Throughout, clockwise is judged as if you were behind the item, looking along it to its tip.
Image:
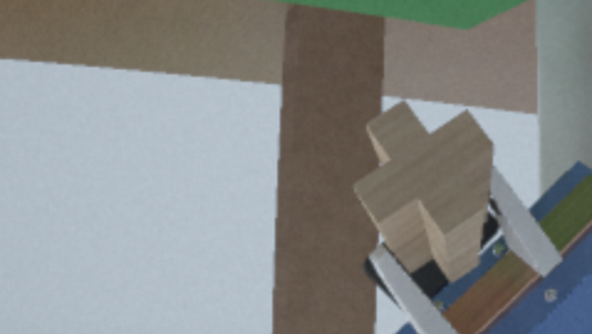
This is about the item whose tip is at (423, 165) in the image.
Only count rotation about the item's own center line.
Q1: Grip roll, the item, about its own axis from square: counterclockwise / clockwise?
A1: Counterclockwise
